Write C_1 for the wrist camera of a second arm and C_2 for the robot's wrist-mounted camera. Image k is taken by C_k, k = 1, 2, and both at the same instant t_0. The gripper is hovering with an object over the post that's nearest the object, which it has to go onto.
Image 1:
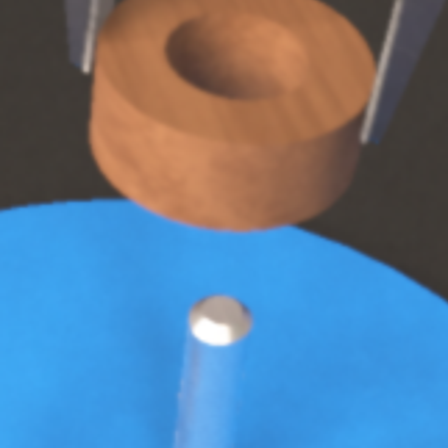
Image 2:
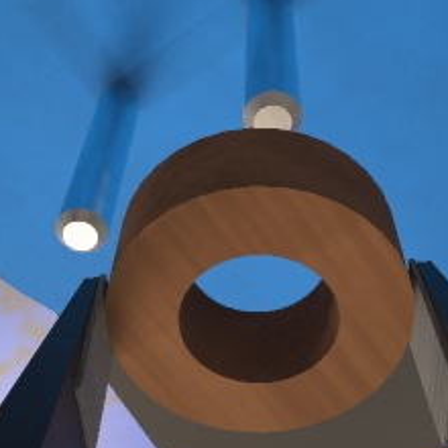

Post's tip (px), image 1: (221,311)
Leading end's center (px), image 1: (225,140)
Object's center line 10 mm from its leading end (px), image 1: (232,91)
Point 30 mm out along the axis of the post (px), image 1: (237,188)
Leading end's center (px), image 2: (257,254)
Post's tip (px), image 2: (272,123)
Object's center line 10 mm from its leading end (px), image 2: (258,292)
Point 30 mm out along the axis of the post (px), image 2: (274,207)
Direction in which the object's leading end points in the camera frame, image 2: [0.02, -0.60, 0.80]
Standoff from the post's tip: 41.0 mm
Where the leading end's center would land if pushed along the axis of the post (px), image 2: (258,130)
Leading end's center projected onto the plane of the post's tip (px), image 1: (204,313)

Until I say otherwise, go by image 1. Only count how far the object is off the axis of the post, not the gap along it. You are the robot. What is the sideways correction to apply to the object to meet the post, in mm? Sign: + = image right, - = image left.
+3.0 mm

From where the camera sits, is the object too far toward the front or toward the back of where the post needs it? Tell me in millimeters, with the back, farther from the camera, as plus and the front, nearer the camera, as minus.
-1.0 mm

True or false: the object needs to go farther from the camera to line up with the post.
True

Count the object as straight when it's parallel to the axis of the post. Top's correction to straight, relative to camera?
2° toward the camera.

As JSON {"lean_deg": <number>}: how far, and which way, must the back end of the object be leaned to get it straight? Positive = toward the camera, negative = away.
{"lean_deg": 2}

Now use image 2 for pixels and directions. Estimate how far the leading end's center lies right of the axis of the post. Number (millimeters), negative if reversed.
-2.8
